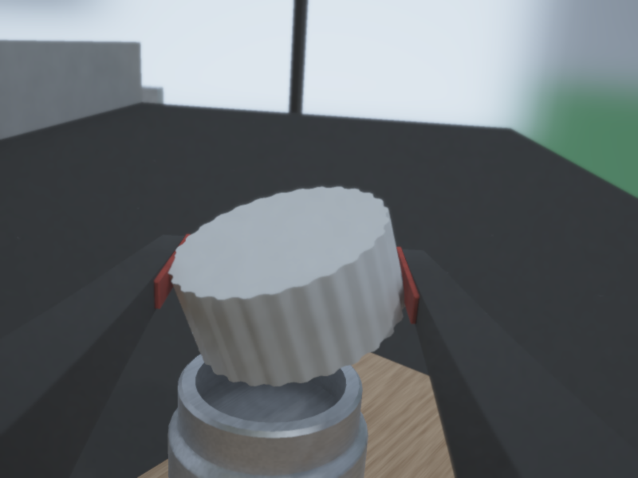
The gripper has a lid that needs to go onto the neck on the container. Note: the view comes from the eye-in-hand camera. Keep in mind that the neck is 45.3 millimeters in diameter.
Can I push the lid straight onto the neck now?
No. Swing the lid's upper end 17° to the right and 8° away from the viewer, pivoting on its bottom. Shift the lid 6 mm to the left and 1 mm toward the viewer. Then push it straight on.
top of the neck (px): (271, 377)
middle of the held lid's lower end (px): (301, 314)
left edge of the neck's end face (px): (183, 374)
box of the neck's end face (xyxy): [182, 337, 358, 431]
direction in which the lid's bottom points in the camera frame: [0.23, 0.87, 0.44]
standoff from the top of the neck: 17 mm
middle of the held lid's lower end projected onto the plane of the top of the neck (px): (297, 376)
